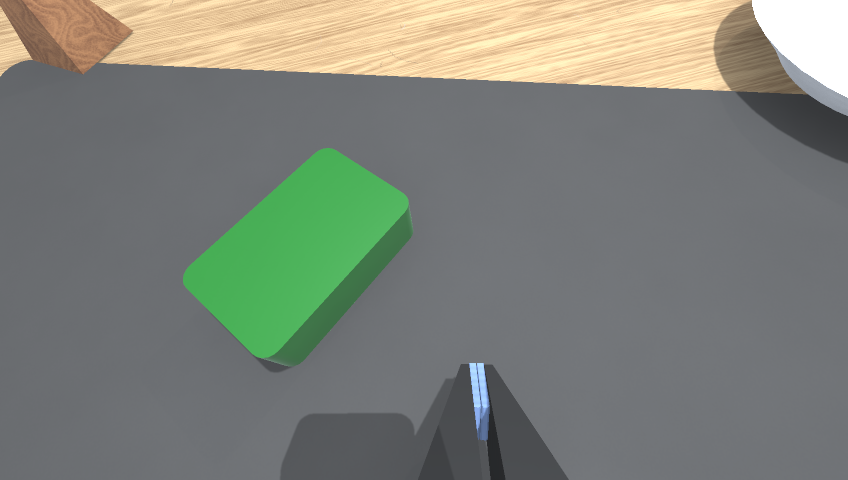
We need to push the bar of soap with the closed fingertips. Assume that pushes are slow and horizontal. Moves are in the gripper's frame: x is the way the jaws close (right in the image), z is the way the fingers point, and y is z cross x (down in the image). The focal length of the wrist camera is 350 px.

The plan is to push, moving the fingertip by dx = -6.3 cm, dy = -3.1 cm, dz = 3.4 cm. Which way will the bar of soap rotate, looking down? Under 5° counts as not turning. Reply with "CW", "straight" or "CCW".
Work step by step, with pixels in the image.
The push goes from (475, 378) to (313, 250).
In the image, it goes mostly left.
The center of mass is at (310, 250). Projected to the push's height, it's at (304, 243).
The push's line passes through the center of mass.
Pushing left, through the center of mass, slides it with almost no turn.
Answer: straight
